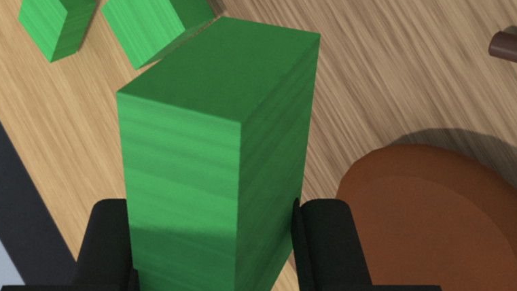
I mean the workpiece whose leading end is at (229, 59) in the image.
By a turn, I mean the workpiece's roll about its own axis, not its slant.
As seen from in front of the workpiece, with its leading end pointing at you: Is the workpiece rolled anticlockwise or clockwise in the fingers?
clockwise
